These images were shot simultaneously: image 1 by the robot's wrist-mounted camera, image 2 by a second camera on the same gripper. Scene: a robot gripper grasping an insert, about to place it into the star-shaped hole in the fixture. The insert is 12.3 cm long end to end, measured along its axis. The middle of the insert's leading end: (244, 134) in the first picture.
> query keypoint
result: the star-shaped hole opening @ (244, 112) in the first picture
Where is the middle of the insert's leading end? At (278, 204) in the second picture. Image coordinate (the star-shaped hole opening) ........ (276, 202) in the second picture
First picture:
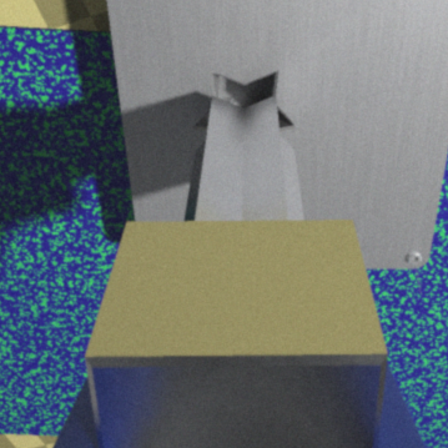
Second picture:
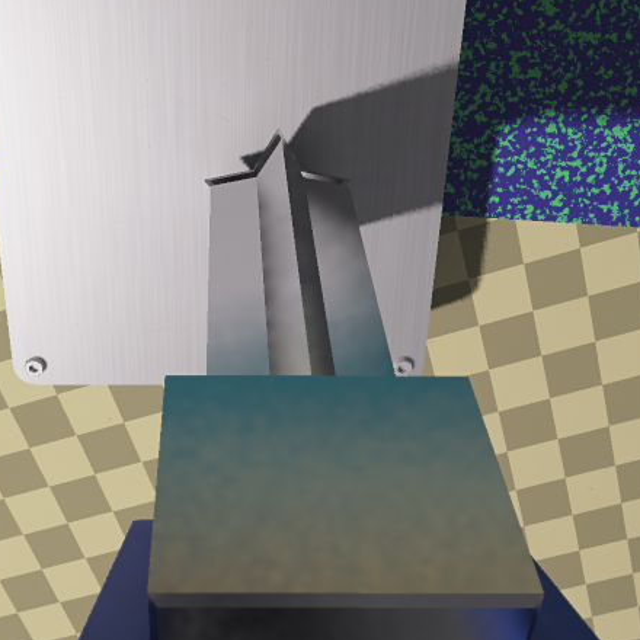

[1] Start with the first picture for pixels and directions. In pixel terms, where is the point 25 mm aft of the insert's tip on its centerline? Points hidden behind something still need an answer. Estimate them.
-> (244, 171)
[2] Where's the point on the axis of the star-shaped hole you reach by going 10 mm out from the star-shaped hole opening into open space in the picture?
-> (244, 128)
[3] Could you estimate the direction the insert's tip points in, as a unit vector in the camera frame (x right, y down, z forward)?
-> [0.00, -0.47, 0.88]
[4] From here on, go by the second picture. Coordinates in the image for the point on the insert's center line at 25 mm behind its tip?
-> (285, 263)
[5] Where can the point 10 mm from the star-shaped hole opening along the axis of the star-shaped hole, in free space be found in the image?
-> (278, 218)
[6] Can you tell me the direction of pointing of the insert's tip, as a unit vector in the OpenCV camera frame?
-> [0.00, -0.56, 0.83]
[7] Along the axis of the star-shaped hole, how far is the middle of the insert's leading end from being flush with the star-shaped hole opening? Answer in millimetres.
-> 8.7 mm
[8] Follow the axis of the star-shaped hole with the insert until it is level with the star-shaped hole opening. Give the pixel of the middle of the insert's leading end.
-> (276, 190)
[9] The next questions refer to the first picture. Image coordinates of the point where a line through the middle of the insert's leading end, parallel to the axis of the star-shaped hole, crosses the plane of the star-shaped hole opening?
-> (245, 120)
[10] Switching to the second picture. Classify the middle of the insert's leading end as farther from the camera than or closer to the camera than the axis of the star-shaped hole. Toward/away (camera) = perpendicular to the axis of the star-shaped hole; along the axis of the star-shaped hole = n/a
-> closer
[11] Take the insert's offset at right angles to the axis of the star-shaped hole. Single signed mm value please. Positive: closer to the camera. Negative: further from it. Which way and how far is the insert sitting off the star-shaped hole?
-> 2.8
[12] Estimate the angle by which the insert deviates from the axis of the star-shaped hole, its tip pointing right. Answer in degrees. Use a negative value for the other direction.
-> +1
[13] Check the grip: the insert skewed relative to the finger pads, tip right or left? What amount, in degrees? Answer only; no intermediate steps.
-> 0°
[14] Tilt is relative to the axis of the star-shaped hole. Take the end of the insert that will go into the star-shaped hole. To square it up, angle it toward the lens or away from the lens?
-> Away from the lens
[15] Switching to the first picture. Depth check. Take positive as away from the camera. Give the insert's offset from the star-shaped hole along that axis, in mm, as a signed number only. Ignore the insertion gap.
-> +2.8
